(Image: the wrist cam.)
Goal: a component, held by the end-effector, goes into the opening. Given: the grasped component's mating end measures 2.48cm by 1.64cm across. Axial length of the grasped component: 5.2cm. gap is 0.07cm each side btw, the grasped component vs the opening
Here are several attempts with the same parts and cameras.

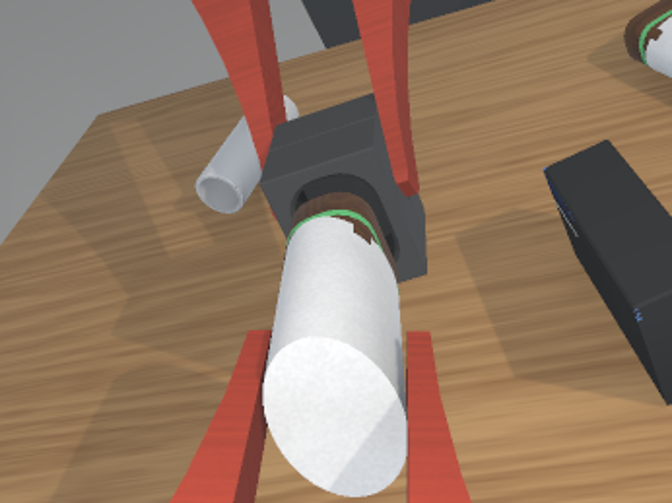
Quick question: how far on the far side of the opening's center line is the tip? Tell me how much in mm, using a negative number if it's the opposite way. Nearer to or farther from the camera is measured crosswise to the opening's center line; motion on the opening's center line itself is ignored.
-10
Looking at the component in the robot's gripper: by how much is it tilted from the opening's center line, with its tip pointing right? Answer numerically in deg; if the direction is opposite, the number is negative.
-2
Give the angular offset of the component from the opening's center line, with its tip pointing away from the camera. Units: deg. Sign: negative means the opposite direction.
6
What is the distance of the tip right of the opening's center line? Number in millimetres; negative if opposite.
0
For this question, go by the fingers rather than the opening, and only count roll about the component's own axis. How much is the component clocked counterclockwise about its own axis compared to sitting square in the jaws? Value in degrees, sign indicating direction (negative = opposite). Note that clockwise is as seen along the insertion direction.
21
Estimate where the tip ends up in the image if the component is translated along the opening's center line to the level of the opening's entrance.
x=350, y=192
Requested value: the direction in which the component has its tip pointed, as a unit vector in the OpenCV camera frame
[-0.07, -0.36, 0.93]
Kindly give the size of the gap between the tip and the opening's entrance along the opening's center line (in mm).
22 mm

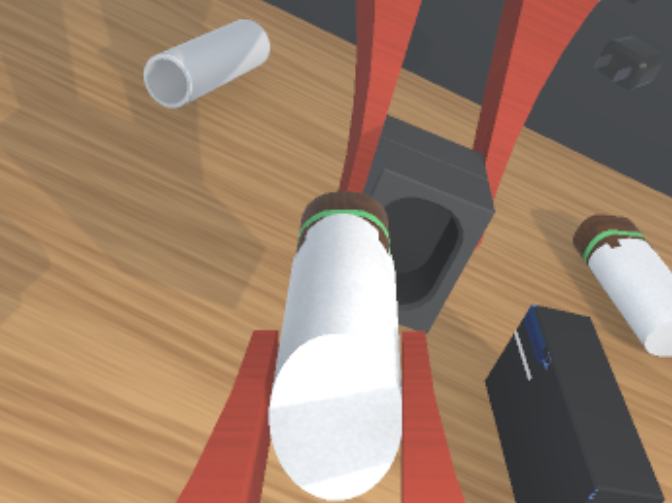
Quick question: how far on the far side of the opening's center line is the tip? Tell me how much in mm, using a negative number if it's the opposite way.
-12
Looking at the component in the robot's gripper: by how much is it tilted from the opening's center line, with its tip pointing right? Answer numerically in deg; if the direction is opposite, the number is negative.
-1
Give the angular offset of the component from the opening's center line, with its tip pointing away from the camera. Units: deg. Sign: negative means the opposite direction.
4
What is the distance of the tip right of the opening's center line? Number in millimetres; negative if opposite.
-12
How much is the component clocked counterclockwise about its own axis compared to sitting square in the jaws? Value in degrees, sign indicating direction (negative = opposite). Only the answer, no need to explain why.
0
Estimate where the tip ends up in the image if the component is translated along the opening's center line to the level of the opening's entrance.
x=349, y=205
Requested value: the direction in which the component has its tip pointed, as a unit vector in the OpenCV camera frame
[-0.07, -0.37, 0.93]
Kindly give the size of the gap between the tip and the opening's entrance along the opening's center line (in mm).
18 mm

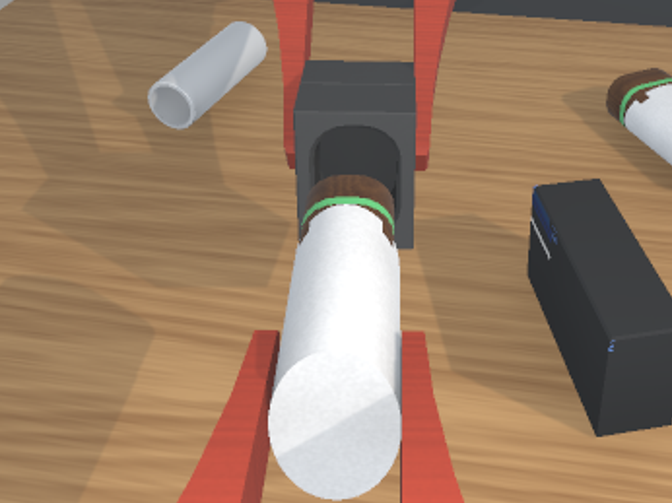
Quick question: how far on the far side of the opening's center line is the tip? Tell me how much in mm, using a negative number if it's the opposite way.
-5
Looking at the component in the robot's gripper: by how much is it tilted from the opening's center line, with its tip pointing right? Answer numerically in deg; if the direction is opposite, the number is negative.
0
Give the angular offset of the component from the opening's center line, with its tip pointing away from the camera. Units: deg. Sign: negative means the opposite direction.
-1
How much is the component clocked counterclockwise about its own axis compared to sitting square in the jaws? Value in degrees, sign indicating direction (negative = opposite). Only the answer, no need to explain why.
0
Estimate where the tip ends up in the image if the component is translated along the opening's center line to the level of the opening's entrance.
x=356, y=163
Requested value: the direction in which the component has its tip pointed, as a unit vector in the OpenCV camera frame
[-0.04, -0.47, 0.88]
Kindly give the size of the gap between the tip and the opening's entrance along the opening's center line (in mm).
27 mm

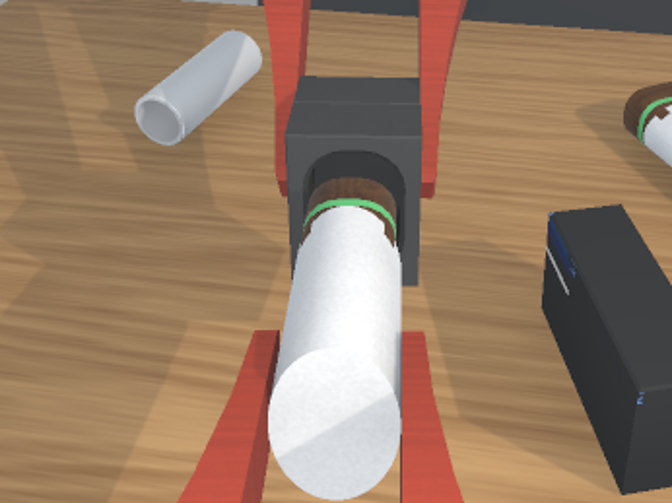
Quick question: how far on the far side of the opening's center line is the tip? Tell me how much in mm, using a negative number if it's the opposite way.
0
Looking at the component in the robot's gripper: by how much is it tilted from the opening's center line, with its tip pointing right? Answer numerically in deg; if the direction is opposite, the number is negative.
0
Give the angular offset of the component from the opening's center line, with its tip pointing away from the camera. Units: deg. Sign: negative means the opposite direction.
0
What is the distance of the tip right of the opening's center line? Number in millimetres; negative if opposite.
0
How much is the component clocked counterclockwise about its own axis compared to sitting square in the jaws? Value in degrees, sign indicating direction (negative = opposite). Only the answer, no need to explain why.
0
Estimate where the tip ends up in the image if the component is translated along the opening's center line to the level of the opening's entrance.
x=354, y=214
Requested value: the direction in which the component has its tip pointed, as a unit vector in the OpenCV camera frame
[-0.03, -0.45, 0.89]
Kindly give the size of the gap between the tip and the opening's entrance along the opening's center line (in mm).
7 mm

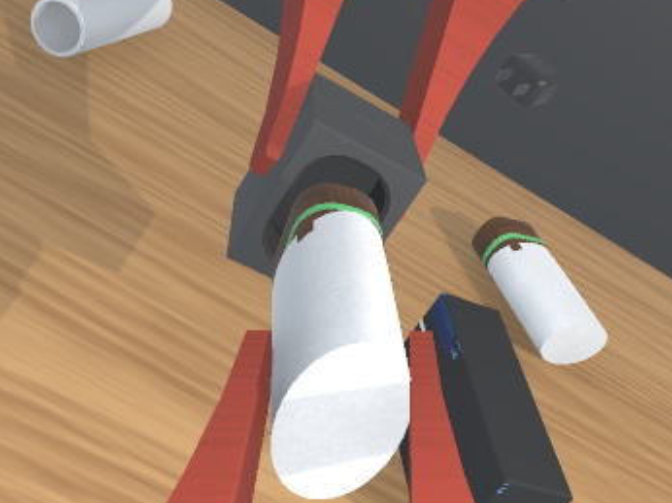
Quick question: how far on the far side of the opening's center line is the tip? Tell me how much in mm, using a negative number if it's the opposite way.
0
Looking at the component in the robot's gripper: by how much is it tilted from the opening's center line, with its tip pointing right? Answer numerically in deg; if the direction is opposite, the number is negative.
-1
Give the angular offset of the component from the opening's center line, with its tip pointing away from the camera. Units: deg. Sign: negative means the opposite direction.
-1
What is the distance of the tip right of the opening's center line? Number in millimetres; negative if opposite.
-1
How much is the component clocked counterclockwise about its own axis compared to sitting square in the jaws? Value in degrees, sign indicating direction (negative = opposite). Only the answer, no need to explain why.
-20
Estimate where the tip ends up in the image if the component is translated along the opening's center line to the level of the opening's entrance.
x=323, y=219
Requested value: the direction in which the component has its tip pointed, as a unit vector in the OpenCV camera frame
[-0.15, -0.42, 0.90]
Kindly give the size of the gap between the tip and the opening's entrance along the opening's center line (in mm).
8 mm

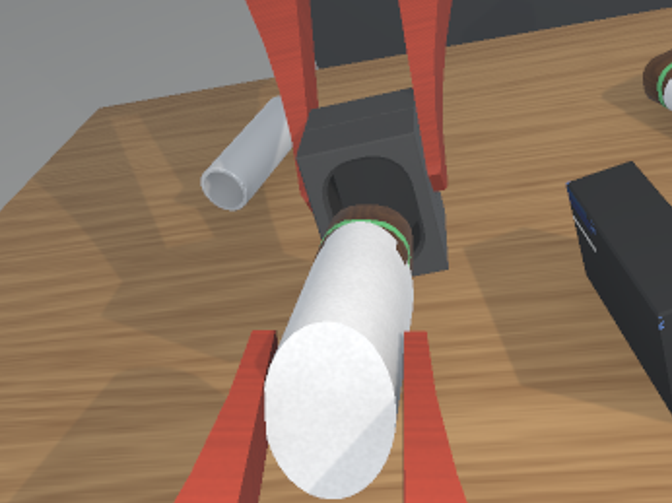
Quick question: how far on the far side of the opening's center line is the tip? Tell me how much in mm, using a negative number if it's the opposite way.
-3
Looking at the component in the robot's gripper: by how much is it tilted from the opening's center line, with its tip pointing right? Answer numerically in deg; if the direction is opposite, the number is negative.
4
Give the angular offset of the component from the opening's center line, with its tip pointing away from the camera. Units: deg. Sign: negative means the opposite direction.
6
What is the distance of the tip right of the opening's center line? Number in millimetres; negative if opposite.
0
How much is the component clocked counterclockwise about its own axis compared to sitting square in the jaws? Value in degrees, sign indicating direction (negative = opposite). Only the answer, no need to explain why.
0
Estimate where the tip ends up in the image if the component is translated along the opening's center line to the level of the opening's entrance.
x=375, y=205
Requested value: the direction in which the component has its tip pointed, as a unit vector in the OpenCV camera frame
[0.04, -0.29, 0.96]
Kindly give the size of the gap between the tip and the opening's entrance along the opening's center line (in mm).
25 mm

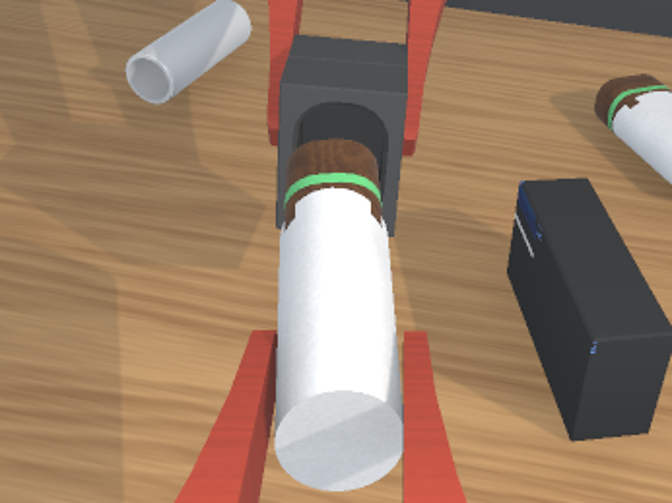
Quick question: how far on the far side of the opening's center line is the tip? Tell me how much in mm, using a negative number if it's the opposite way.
-7
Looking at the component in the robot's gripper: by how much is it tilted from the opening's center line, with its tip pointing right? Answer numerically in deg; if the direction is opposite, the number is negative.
-7
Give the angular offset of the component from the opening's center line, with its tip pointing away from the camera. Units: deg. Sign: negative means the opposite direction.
-16
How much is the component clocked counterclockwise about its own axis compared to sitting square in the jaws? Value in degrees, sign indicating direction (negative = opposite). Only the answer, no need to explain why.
-1
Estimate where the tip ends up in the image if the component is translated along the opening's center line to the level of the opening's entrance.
x=340, y=132
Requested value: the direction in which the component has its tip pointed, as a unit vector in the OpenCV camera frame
[-0.10, -0.69, 0.72]
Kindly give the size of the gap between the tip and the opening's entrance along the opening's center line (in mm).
23 mm

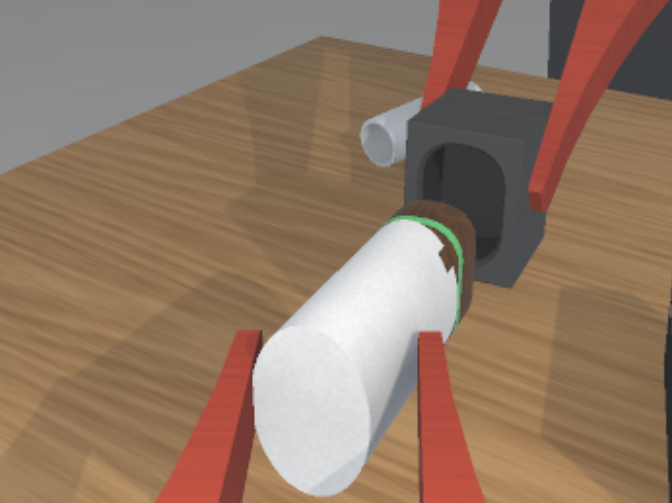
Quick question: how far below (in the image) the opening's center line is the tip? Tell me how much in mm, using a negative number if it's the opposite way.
1
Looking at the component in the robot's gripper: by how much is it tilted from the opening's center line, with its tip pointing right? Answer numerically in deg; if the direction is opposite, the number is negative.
-1
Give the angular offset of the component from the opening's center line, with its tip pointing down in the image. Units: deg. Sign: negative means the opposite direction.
0
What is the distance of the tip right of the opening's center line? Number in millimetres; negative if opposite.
4
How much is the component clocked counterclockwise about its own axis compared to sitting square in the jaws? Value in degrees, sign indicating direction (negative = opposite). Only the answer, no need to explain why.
-1
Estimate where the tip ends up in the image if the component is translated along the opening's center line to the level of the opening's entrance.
x=475, y=212
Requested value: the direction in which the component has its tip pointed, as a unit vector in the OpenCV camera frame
[0.34, -0.32, 0.88]
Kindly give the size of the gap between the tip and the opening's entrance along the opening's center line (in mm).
25 mm
